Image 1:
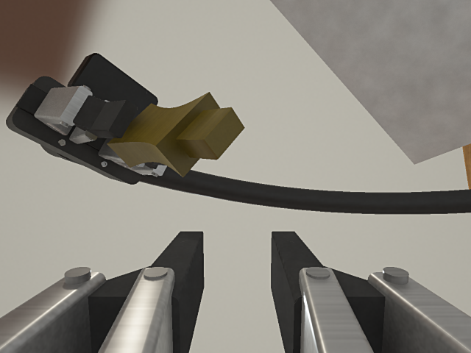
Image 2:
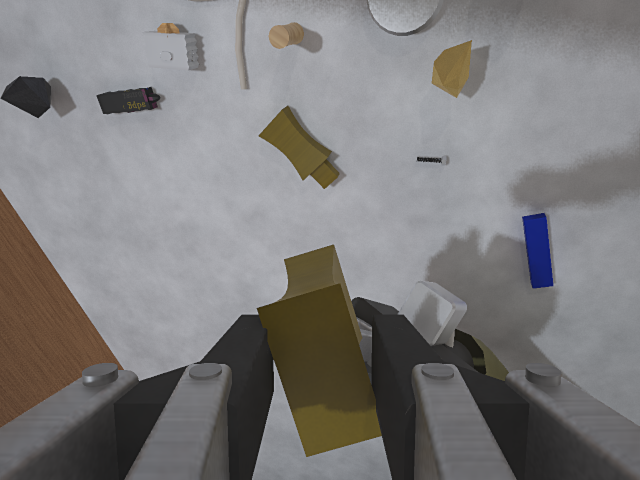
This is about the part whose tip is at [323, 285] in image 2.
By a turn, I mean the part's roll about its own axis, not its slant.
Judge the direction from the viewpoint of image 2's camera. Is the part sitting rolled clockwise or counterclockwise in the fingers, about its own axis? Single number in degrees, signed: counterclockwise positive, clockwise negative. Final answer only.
17
